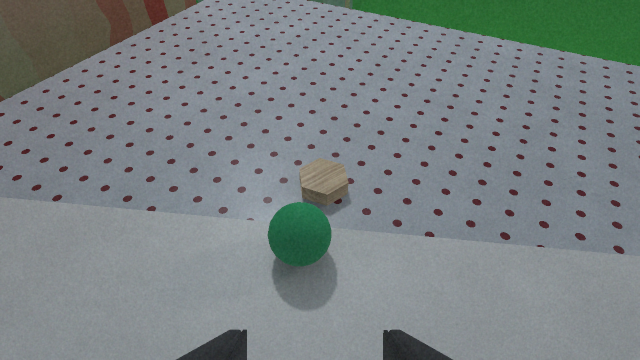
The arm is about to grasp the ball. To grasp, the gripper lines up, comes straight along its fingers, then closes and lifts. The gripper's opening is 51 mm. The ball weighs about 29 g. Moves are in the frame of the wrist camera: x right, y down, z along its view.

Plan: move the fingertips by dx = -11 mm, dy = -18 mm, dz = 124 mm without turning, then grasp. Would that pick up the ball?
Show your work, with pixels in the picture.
Open fingertips: (265, 242) and (337, 242)
Their height above the table: 22 mm
Way in: clear.
The fingers overlap it by 18 mm from their tips.
Width at the pads: 43 mm
Once gripped, the pads press on it about 15° from head-on.
Weight: about 29 g
Center of mass: (299, 233)
The pads can hold that.
Answer: Yes.

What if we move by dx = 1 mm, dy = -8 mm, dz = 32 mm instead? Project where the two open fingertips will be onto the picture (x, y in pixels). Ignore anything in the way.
(263, 297) and (374, 297)
